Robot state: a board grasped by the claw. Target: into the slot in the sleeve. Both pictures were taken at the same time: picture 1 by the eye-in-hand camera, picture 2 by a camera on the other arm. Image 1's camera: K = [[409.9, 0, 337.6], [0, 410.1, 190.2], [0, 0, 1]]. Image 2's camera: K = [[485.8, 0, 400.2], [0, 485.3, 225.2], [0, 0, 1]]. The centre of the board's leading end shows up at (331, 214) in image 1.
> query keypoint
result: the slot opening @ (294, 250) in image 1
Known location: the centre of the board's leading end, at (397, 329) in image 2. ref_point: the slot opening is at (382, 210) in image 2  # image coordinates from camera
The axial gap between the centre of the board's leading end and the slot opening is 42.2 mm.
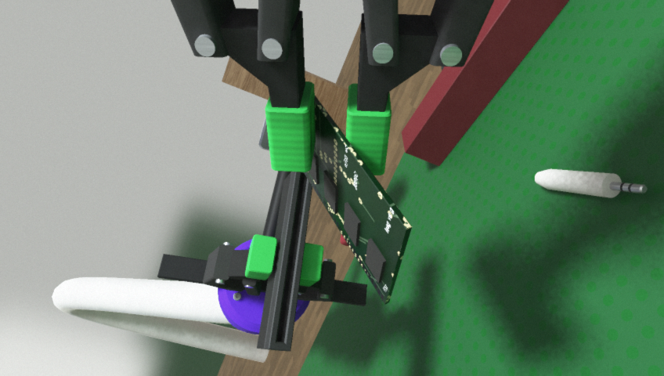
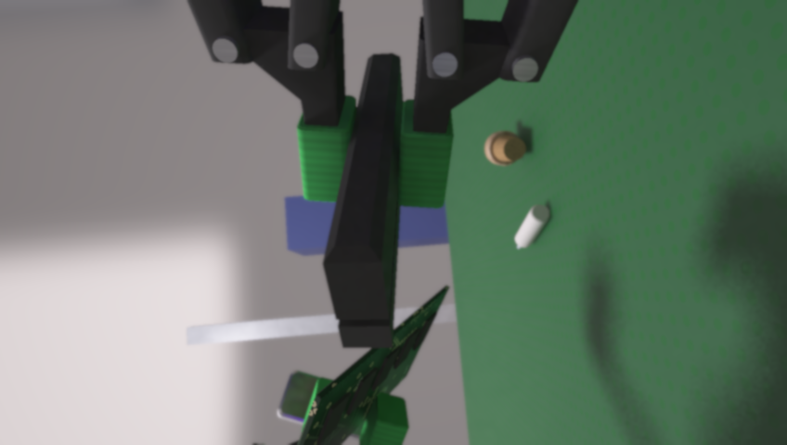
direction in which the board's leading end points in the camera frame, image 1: [-0.01, 0.58, 0.81]

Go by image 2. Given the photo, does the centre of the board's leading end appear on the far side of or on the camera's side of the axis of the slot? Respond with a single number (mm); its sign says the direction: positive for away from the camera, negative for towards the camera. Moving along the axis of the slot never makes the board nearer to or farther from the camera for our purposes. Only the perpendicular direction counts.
-5.5

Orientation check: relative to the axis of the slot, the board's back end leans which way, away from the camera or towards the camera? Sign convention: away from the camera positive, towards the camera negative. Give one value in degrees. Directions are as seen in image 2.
-11

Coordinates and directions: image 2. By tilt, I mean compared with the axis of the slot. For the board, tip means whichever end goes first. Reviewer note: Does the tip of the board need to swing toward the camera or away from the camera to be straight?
The tip needs to swing 11° toward the camera.
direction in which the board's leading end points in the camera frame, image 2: [0.33, -0.83, -0.44]
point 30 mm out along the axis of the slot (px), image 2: (391, 289)
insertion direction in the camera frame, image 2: [-0.07, -0.76, -0.65]
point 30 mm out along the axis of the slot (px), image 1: (316, 235)
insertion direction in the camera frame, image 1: [-0.38, 0.32, 0.87]

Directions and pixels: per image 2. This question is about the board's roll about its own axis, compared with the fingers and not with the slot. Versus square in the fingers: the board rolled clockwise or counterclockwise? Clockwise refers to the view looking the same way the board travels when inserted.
counterclockwise

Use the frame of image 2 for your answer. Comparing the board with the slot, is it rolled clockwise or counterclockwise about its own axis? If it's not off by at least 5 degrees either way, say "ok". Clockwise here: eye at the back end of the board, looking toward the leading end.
counterclockwise

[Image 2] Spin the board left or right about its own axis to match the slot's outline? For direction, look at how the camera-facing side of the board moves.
right
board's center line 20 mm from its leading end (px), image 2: (377, 374)
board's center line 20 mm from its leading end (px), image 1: (331, 181)
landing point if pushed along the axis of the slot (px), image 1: (298, 239)
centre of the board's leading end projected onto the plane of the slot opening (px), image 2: (385, 224)

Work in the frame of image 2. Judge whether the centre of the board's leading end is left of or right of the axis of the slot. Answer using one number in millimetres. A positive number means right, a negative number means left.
0.5

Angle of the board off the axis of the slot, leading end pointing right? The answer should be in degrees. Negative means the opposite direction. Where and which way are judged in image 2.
24

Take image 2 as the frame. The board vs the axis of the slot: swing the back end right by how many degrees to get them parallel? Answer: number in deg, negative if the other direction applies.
24

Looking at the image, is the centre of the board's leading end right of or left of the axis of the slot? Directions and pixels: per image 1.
right

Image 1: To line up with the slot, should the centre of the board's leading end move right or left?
left

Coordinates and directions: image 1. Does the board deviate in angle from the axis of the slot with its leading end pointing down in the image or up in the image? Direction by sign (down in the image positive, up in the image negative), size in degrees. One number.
15
